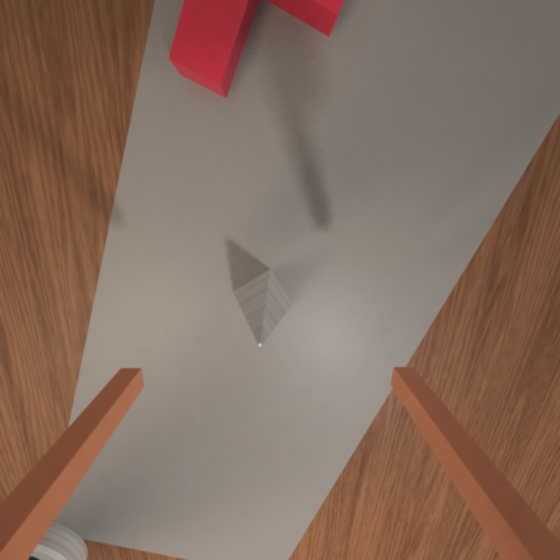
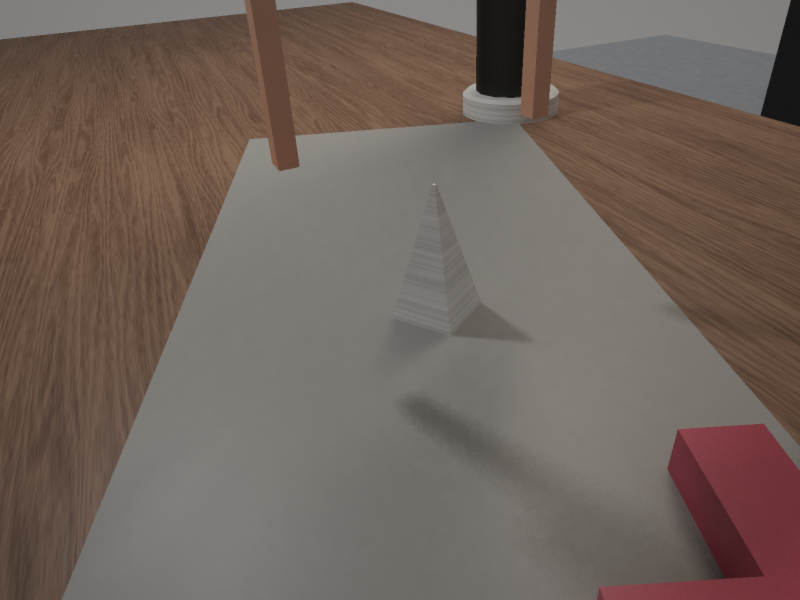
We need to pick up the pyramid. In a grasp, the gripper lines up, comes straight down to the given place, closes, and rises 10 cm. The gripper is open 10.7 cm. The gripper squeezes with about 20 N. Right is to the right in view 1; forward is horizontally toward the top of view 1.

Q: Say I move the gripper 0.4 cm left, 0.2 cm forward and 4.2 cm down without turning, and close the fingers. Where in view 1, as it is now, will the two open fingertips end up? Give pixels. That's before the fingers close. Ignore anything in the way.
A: [169, 325] and [353, 326]

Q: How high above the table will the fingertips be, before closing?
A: 4.3 cm

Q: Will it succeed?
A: Yes
